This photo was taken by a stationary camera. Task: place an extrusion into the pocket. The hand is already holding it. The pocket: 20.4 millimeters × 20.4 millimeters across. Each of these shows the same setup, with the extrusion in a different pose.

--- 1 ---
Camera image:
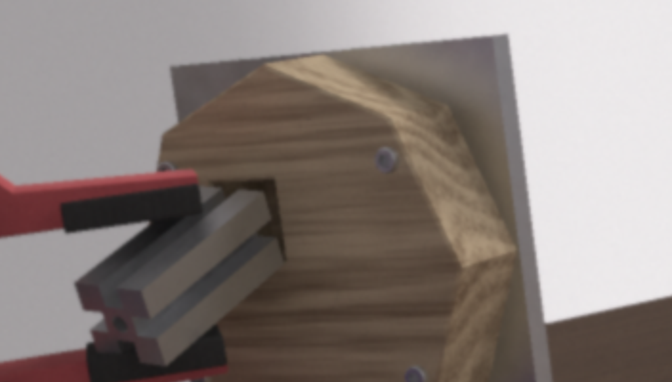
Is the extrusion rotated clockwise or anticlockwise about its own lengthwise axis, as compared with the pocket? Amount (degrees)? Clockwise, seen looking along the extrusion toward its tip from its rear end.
7° clockwise
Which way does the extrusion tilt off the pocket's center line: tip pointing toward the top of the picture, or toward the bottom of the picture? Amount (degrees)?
19° up
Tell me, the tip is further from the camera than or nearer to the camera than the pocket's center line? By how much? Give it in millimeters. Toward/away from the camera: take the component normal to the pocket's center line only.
1.9 mm nearer
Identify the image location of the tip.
(241, 225)

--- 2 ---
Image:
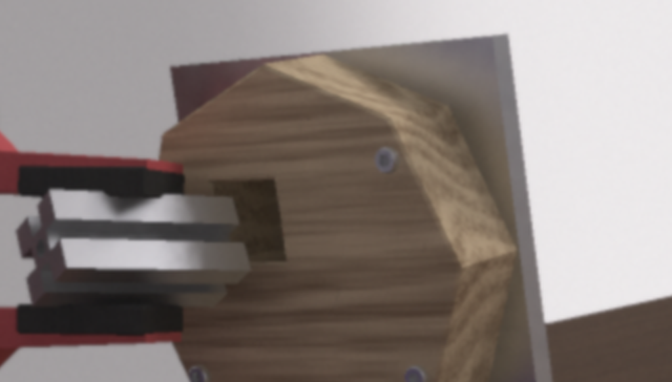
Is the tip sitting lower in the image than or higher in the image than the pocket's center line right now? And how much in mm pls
5.7 mm lower
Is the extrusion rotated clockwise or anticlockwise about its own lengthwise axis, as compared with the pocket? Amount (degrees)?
27° anticlockwise
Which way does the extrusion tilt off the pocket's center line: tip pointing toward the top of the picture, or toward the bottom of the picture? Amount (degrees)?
14° down
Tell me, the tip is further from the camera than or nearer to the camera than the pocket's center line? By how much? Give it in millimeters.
4.3 mm further
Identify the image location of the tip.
(222, 252)

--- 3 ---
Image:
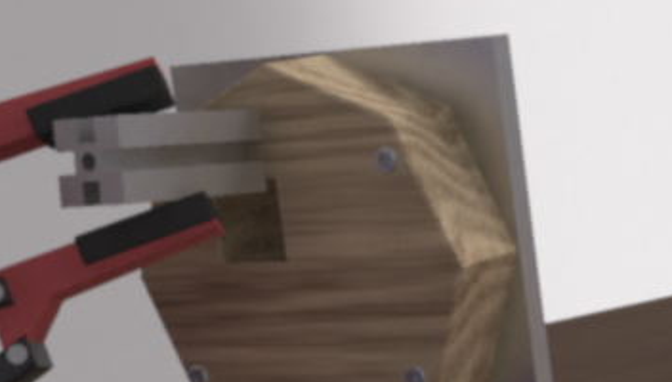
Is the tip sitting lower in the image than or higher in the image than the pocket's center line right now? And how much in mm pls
17.6 mm higher
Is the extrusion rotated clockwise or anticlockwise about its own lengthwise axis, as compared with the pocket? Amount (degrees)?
0°
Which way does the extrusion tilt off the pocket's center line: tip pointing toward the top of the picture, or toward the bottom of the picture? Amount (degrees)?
5° down
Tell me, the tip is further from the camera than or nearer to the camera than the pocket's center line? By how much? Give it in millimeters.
3.0 mm nearer
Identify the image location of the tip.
(232, 152)

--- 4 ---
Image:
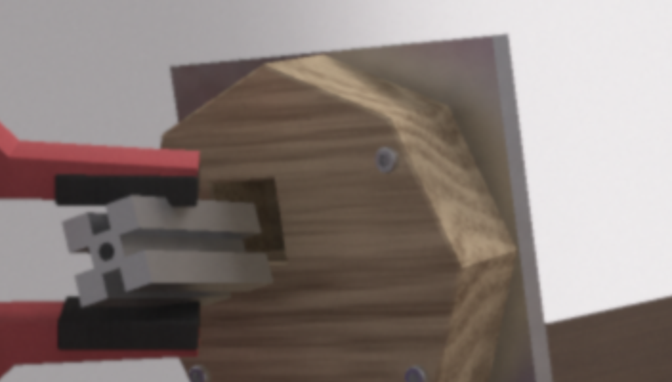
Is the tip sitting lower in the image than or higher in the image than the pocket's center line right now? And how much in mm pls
6.6 mm lower
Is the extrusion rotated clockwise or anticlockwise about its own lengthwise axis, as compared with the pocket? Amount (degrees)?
14° anticlockwise
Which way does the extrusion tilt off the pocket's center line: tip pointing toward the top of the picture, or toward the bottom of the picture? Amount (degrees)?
9° down
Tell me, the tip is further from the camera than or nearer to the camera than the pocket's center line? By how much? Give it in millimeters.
1.1 mm nearer
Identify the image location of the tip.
(230, 254)

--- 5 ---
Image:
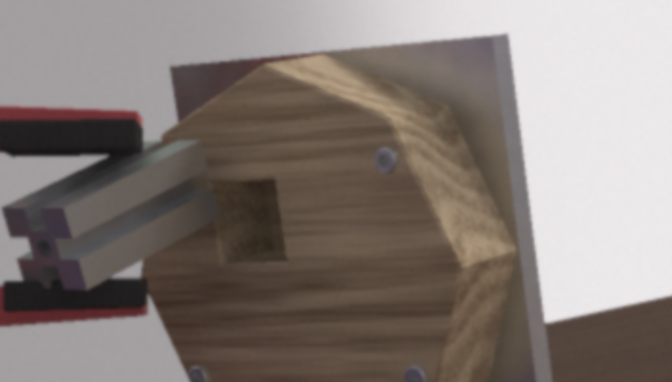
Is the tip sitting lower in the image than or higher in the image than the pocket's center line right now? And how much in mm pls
14.1 mm higher
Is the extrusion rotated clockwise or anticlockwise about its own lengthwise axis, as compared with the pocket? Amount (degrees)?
2° clockwise
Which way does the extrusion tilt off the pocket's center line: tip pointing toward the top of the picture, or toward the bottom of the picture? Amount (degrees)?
11° up
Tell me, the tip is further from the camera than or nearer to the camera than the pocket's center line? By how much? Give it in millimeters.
12.1 mm further
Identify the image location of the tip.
(180, 179)

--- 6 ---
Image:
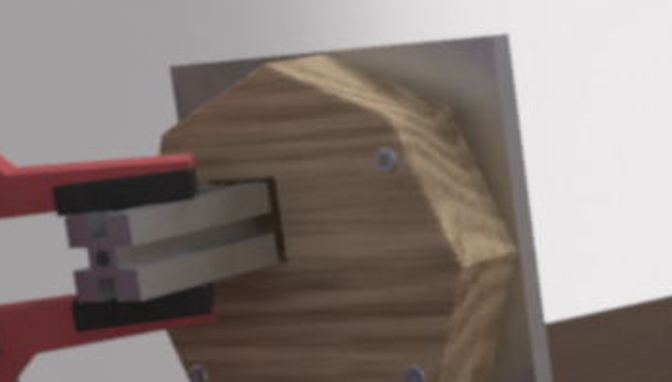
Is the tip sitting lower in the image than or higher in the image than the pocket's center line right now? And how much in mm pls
0.0 mm
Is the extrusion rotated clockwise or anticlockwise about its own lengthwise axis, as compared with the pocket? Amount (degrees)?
0°
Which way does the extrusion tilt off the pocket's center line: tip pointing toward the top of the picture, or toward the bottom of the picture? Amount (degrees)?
0°
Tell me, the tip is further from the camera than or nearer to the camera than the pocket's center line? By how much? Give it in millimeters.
0.0 mm
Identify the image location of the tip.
(241, 223)

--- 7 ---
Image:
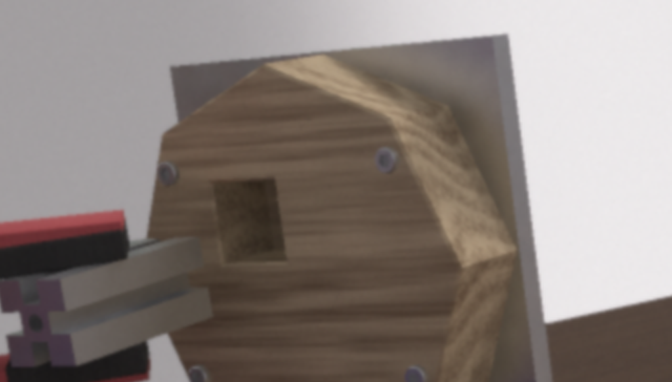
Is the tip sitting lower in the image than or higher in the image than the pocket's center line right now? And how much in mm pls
8.7 mm lower
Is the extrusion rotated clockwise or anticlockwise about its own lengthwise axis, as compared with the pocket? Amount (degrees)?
0°
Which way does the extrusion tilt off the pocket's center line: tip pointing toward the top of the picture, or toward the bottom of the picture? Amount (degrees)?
2° up
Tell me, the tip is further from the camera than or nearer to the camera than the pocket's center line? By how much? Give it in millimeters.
14.5 mm further
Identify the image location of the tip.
(174, 277)

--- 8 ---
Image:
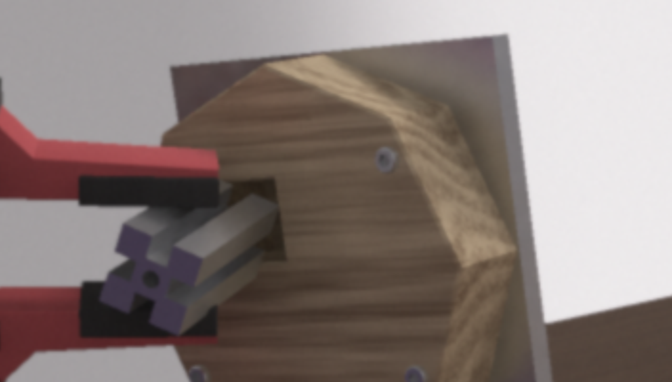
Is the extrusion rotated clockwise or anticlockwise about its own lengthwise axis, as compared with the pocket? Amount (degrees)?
30° clockwise
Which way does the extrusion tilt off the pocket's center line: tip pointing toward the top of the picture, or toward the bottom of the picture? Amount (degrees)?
9° up
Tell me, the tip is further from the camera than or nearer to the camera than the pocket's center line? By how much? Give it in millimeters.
1.8 mm further
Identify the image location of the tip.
(231, 225)
